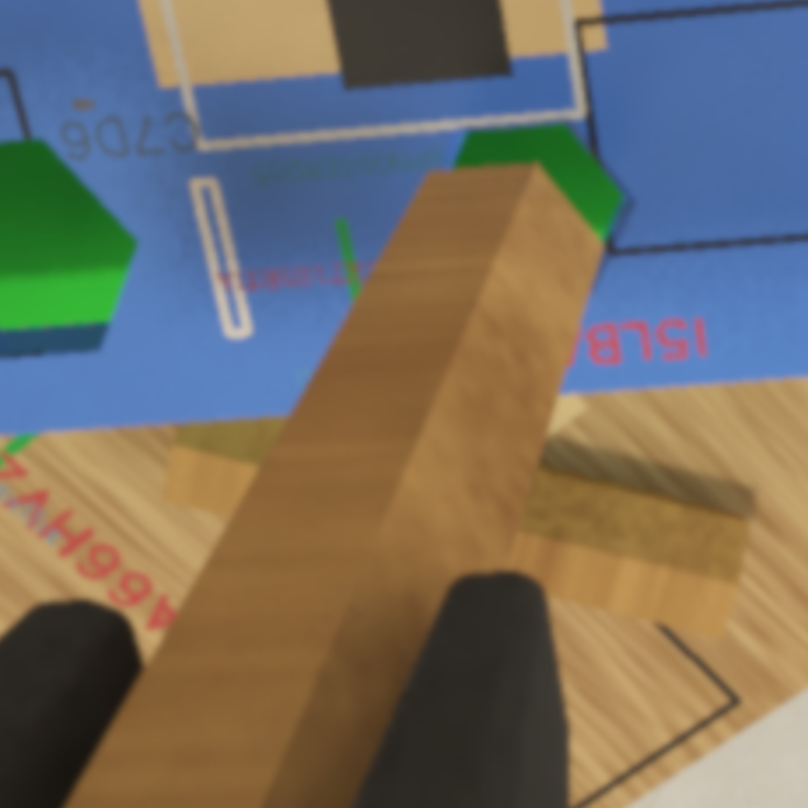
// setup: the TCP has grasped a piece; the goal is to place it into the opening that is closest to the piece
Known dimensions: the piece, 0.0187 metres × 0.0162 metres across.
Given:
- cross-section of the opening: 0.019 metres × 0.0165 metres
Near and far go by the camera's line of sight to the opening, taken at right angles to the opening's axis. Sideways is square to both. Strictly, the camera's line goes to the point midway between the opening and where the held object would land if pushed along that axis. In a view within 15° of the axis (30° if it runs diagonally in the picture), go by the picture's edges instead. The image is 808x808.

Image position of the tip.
(497, 252)
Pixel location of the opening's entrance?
(526, 210)
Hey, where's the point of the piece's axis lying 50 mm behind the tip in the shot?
(320, 665)
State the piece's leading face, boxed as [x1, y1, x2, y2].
[396, 164, 599, 336]
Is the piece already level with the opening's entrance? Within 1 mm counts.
no
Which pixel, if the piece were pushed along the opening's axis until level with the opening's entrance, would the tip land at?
(523, 185)
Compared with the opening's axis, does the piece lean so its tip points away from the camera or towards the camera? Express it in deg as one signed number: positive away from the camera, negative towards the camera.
-2
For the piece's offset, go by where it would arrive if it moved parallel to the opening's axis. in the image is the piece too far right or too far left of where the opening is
too far left
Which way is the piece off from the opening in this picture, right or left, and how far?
Left, 1.1 mm
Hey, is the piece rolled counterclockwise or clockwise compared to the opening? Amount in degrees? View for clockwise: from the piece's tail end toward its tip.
0 degrees
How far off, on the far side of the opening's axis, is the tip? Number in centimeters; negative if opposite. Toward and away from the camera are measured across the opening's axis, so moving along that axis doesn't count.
-0.24
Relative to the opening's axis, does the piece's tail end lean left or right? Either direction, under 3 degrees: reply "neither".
neither
